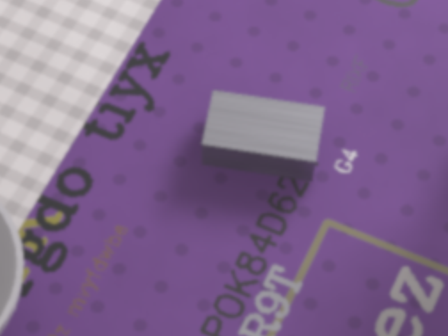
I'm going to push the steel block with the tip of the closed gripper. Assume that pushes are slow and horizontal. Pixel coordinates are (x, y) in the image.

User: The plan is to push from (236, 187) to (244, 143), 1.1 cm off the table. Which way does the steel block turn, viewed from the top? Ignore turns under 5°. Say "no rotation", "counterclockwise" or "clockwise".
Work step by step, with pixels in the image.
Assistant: In the image, it goes mostly up.
The center of mass is at (262, 135).
The push's line passes left of the center of mass.
Pushing up, left of the center of mass, turns it clockwise.
Answer: clockwise
